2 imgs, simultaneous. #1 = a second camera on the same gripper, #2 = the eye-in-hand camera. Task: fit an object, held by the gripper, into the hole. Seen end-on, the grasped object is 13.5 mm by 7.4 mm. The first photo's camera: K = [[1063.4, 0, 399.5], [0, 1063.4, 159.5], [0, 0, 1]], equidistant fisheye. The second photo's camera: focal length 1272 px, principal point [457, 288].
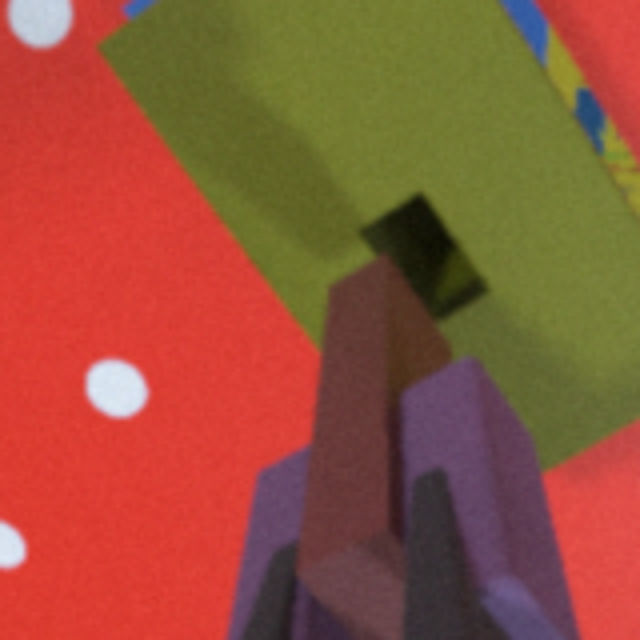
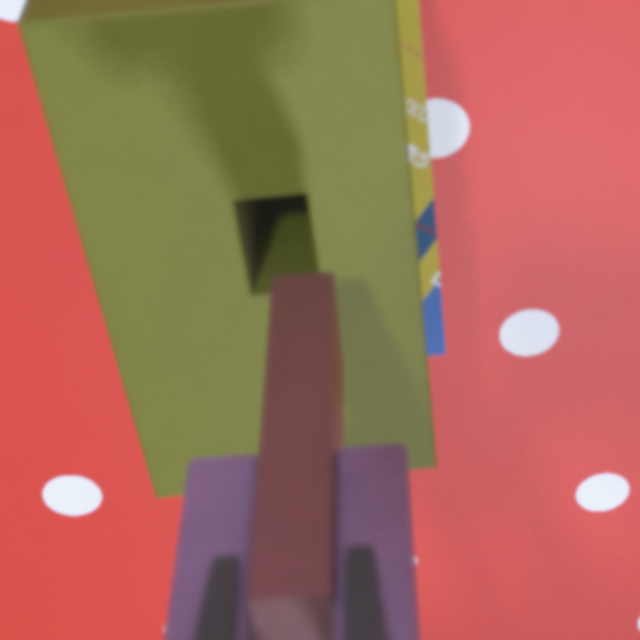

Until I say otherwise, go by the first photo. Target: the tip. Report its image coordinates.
[390, 315]

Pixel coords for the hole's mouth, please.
[424, 261]

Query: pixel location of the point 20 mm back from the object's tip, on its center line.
[392, 405]

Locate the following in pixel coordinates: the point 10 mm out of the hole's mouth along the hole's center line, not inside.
[423, 292]

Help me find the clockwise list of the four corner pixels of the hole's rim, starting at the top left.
[358, 231], [421, 191], [489, 290], [427, 328]

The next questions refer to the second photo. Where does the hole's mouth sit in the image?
[278, 247]

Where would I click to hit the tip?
[308, 318]

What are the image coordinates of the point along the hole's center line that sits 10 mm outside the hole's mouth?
[277, 294]

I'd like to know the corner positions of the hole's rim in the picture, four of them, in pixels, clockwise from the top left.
[233, 202], [306, 195], [320, 289], [251, 296]

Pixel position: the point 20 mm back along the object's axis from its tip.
[304, 427]

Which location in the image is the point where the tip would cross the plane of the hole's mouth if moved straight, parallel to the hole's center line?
[307, 250]

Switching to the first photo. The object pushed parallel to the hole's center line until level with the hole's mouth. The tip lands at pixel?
[395, 270]

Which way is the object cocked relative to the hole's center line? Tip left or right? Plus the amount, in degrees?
2.8° left

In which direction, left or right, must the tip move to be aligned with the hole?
Right

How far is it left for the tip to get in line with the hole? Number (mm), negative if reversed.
-3.5

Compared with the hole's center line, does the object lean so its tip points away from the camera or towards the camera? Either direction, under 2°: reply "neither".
neither

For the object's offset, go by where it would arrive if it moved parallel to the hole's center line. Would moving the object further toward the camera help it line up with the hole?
Yes
